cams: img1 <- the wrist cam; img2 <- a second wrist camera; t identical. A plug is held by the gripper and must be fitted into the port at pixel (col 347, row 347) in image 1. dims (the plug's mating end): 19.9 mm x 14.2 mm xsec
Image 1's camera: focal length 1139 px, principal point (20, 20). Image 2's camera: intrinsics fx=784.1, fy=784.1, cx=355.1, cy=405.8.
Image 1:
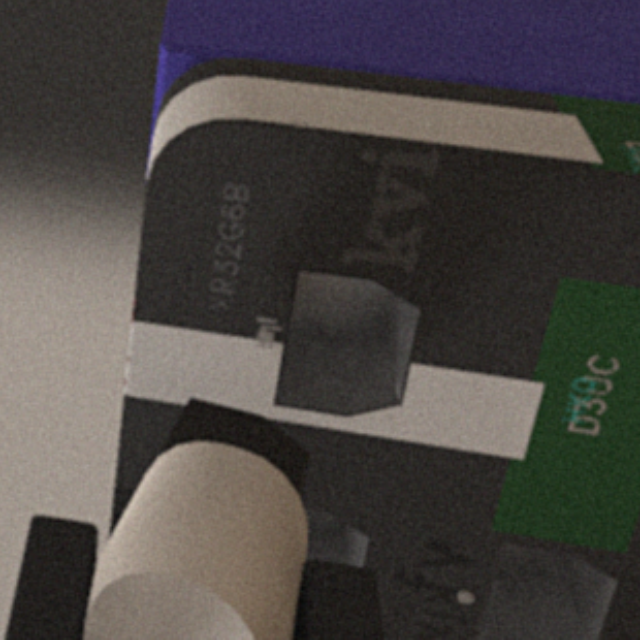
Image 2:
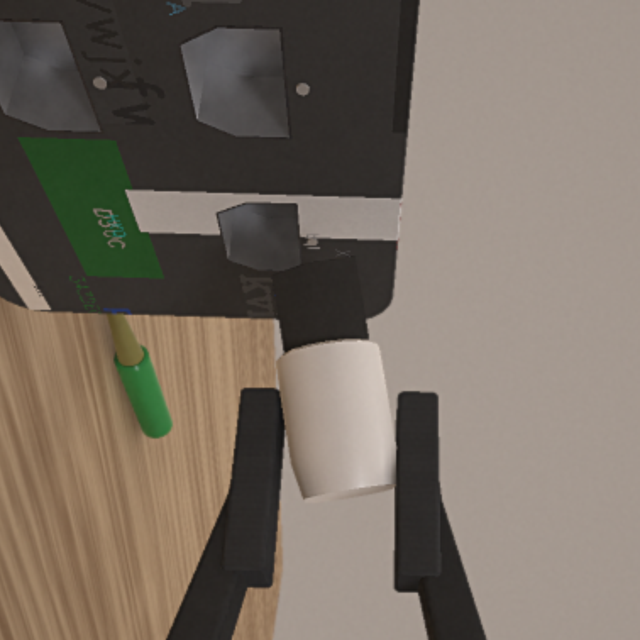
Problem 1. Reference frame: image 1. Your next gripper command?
Swing the plug's rear end 8° right and 18° away from the camera, pivoting on its tip. Move the plug 13.7 mm right and 7.6 mm toward the camera. Then guide it straight in.
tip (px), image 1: (240, 492)
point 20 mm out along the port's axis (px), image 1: (363, 463)
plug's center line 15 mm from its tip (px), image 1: (216, 557)
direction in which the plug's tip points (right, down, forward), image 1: [0.35, -0.07, 0.93]
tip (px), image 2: (315, 281)
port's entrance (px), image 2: (260, 238)
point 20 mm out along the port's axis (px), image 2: (251, 324)
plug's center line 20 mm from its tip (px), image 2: (333, 391)
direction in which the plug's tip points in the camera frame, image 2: [-0.16, -0.97, 0.17]
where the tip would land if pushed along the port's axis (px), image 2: (320, 207)
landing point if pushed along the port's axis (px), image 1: (240, 395)
